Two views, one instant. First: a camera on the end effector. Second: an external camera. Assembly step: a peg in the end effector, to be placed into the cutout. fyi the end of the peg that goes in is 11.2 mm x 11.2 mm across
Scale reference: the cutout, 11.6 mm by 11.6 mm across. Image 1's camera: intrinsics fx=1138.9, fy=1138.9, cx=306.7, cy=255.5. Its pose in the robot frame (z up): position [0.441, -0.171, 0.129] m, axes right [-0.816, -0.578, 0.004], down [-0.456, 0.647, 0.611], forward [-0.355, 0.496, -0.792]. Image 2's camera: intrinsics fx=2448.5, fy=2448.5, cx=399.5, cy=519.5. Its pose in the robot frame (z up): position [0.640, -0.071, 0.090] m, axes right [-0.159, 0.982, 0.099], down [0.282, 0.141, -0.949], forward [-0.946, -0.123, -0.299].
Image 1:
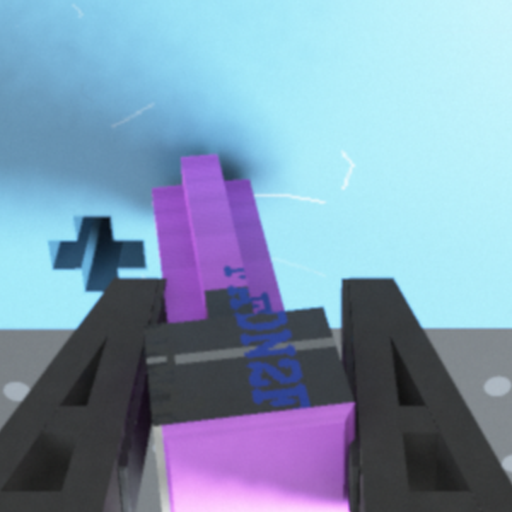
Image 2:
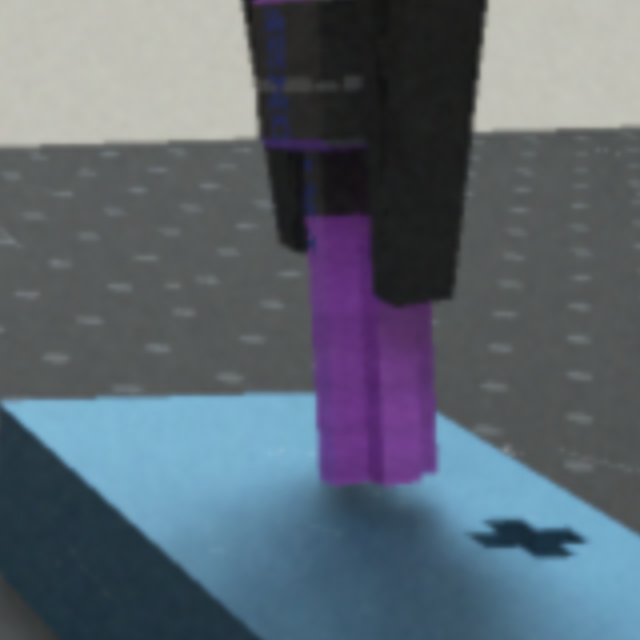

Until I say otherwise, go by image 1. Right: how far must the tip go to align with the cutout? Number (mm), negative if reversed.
-11

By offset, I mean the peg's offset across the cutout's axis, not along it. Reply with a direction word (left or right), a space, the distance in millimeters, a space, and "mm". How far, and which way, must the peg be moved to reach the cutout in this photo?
left 11 mm

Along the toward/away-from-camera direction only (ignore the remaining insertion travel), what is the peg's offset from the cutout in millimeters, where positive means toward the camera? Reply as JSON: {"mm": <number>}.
{"mm": 13}

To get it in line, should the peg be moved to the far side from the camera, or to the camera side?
To the far side from the camera, 13 mm.

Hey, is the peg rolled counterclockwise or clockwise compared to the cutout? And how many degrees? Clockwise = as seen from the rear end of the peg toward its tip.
0°

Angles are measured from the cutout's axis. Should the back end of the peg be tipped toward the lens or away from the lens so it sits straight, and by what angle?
Away from the lens, 6°

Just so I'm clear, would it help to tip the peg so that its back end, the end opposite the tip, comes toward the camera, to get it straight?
No

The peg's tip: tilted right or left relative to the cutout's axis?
left

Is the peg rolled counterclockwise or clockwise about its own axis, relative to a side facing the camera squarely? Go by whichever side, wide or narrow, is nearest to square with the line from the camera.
clockwise
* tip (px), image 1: (201, 198)
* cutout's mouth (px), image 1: (97, 255)
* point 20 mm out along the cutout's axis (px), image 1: (70, 369)
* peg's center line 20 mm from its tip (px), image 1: (221, 298)
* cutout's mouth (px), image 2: (529, 537)
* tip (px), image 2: (378, 476)
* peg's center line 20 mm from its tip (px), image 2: (370, 276)
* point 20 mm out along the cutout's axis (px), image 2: (553, 338)
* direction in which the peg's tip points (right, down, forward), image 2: [0.04, 0.98, 0.18]
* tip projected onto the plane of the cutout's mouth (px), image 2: (376, 499)
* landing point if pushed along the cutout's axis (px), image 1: (203, 186)

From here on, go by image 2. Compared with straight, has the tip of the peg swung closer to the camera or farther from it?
closer

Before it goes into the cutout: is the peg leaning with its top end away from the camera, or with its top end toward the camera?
away

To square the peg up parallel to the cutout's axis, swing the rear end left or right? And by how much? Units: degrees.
8° right

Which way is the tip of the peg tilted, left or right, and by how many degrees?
Right, 8 degrees
